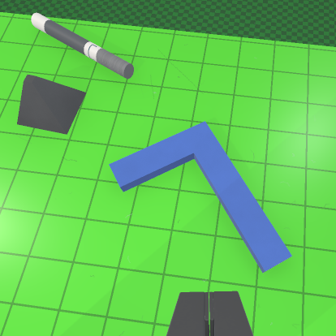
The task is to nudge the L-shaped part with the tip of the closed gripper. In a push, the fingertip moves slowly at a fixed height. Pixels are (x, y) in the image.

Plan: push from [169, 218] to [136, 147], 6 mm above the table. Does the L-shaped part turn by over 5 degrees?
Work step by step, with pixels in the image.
In the image, it goes mostly up.
The center of mass is at [205, 181].
The push's line passes left of the center of mass.
Pushing up, left of the center of mass, turns it clockwise.
Answer: Yes
